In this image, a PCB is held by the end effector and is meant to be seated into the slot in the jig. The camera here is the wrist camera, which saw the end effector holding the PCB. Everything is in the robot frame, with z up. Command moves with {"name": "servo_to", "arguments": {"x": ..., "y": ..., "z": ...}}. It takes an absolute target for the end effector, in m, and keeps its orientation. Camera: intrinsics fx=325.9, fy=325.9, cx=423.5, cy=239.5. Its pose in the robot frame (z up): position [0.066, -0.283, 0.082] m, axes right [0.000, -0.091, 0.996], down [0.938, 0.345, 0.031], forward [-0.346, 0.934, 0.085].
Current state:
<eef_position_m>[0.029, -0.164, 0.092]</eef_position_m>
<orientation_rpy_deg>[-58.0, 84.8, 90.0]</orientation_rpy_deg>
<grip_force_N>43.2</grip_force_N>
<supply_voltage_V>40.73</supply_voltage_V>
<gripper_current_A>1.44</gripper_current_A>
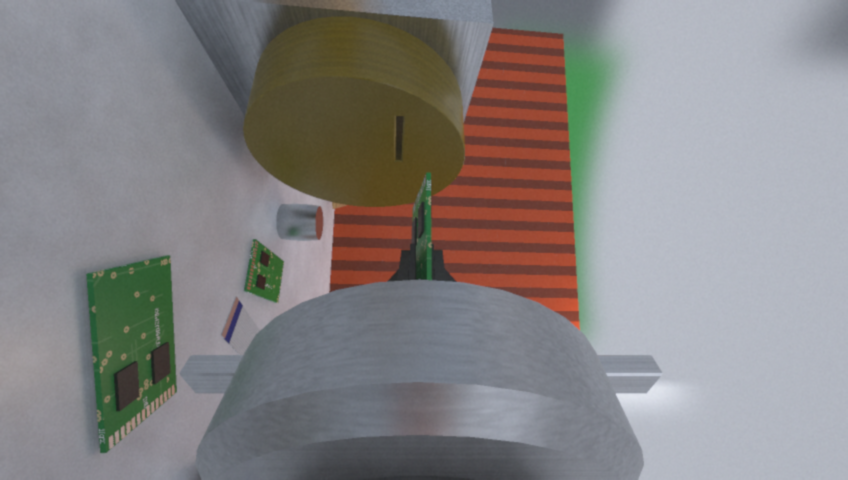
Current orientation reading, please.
[-58.0, 84.8, 90.0]

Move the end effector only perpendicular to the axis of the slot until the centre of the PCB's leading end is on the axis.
{"name": "servo_to", "arguments": {"x": 0.029, "y": -0.158, "z": 0.083}}
